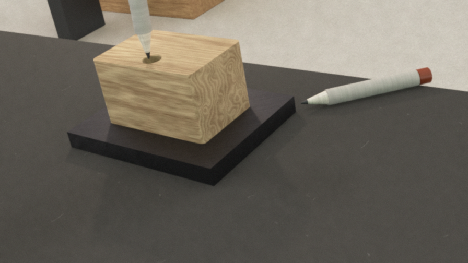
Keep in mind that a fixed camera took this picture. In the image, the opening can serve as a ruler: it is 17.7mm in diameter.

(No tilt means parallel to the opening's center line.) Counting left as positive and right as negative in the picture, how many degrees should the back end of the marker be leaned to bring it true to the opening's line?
2°
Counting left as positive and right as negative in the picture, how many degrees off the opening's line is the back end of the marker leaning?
-2°
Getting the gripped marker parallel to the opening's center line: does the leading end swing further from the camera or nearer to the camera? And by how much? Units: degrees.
2 degrees further
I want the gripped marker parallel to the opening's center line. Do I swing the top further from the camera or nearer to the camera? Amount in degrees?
2 degrees nearer
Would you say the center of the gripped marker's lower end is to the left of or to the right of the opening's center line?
Left
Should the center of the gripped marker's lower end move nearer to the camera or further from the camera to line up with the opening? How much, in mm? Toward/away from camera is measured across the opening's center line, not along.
Can't tell exactly from this view: probably between 9.0 mm nearer and 2.0 mm further. A closer look or another angle would help.
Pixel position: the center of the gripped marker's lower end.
(148, 58)
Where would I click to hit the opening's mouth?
(151, 59)
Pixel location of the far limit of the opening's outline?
(151, 55)
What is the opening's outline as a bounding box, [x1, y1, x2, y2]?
[142, 55, 161, 63]
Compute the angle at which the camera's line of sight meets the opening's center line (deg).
68
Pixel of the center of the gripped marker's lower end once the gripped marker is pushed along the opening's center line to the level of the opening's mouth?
(148, 58)
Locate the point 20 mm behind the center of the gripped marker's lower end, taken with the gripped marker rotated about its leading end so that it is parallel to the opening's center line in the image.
(143, 38)
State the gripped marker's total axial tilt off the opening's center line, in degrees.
3
